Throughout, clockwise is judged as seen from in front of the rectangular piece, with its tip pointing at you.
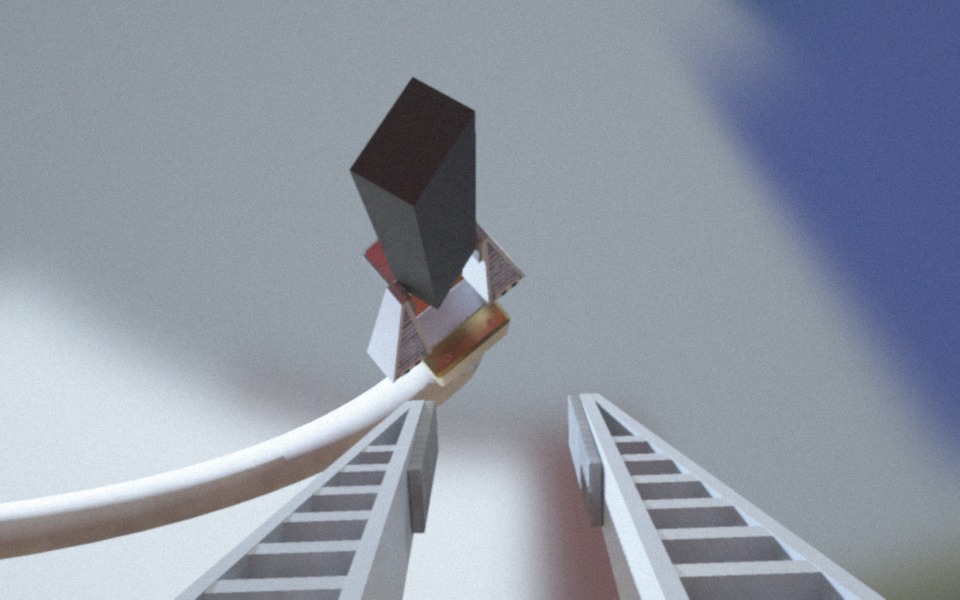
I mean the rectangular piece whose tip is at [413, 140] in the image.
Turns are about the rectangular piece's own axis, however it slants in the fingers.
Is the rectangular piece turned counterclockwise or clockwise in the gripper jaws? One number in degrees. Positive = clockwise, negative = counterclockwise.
-20
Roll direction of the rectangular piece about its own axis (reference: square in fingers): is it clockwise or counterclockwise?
counterclockwise
